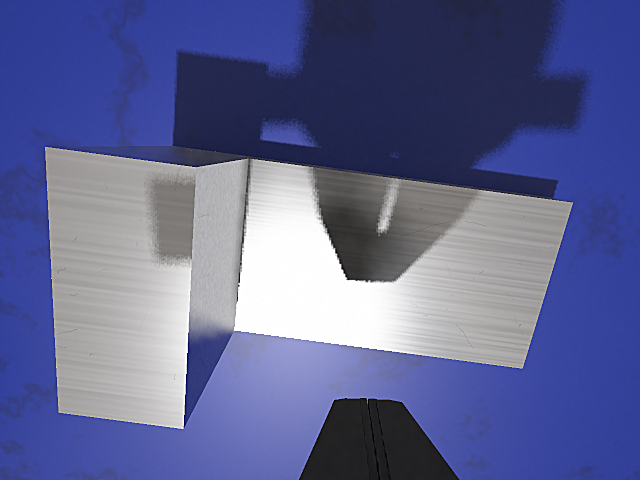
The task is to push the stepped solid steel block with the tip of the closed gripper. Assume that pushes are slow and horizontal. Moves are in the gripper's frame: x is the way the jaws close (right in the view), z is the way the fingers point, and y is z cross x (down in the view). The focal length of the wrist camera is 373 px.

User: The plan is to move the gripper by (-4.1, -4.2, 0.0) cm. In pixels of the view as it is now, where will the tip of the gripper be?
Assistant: (178, 223)

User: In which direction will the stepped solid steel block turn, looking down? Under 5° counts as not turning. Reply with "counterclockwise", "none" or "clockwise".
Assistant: none

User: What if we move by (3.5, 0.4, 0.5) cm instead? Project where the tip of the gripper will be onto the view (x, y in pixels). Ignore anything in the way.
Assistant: (507, 410)
